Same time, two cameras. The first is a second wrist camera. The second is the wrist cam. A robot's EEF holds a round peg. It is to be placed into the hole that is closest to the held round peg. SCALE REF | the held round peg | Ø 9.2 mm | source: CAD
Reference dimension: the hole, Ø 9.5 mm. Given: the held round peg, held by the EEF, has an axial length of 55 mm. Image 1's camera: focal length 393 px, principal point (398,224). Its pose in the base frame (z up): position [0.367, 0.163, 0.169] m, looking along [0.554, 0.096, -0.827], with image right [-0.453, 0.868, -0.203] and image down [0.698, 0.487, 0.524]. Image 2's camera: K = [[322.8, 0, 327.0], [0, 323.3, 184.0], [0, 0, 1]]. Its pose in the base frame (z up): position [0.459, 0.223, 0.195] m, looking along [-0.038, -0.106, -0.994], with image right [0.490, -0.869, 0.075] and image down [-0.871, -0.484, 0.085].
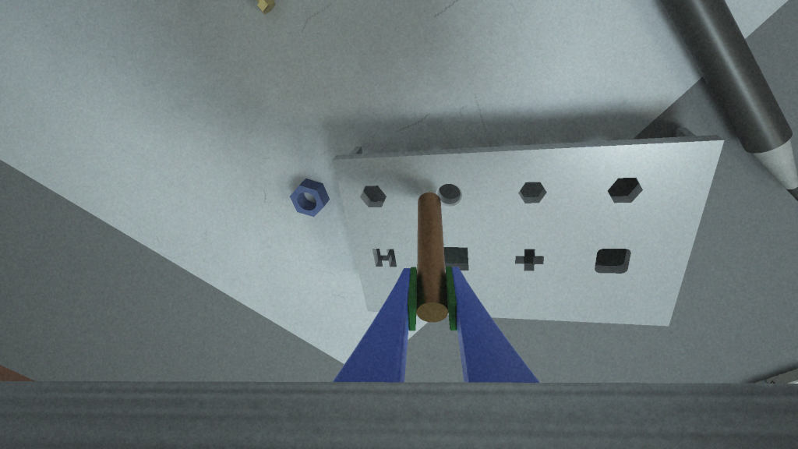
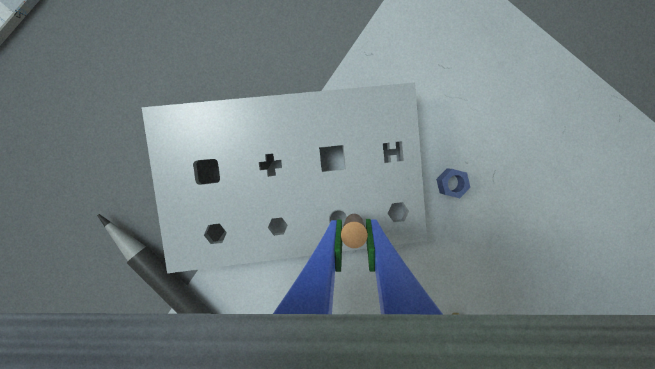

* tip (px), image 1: (429,201)
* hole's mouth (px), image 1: (448,194)
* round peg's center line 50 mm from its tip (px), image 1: (431,299)
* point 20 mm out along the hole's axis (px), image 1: (443,219)
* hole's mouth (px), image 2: (338,219)
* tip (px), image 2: (354,222)
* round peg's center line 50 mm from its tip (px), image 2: (354,233)
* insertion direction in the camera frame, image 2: [-0.07, -0.08, 0.99]
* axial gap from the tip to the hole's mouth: 7.5 mm
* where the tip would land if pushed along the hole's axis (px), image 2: (351,219)
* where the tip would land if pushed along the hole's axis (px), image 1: (431,193)

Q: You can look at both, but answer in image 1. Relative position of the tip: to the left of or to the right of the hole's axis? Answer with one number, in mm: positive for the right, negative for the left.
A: -7.0

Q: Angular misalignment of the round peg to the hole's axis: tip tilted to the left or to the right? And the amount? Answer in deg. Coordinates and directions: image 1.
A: left, 10°

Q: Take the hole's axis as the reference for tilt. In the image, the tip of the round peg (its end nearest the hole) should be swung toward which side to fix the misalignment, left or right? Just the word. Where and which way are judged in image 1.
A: right

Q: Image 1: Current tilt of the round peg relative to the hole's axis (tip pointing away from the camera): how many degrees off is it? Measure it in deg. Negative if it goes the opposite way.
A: -5
